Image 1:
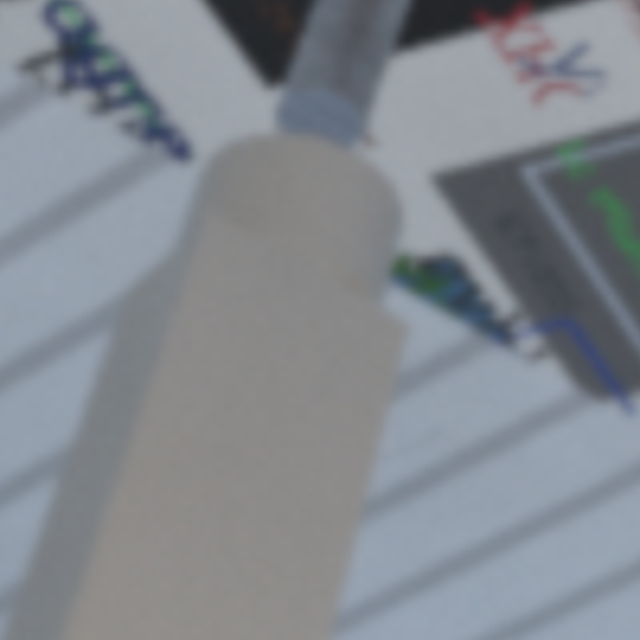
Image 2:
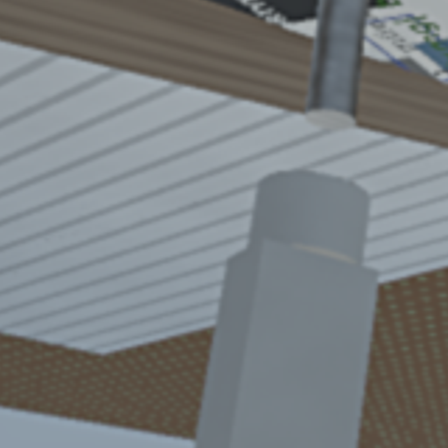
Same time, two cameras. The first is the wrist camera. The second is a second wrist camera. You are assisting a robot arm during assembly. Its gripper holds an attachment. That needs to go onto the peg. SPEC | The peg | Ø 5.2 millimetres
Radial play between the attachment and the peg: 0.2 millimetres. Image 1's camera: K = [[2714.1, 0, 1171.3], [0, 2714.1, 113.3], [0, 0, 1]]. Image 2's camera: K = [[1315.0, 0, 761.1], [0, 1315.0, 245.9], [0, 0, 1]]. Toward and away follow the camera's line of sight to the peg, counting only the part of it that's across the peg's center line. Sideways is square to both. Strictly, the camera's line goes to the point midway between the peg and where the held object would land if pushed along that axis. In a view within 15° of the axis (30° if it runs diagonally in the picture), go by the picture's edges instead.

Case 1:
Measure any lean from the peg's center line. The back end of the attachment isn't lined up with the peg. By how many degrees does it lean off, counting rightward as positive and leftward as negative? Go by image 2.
-2°
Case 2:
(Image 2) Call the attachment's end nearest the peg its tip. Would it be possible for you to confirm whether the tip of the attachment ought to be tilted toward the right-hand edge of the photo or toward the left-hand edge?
It ought to be tilted toward the left-hand edge.
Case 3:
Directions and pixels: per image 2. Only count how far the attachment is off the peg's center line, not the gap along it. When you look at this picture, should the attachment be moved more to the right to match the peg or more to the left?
right
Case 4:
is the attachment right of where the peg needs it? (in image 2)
no
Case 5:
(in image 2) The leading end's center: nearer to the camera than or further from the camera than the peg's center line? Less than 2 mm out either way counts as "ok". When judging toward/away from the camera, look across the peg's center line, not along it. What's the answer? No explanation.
ok
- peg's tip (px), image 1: [319, 122]
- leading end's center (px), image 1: [302, 202]
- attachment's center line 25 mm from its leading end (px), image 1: [194, 553]
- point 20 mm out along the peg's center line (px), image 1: [231, 368]
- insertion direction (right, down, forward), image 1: [0.00, -0.66, 0.75]
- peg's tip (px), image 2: [330, 120]
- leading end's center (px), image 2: [315, 191]
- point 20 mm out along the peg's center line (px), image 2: [309, 300]
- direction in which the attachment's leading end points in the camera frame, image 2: [0.02, -0.94, 0.35]
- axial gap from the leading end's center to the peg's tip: 7.8 mm
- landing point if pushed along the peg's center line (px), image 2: [323, 123]
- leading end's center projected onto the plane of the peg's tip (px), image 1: [333, 112]
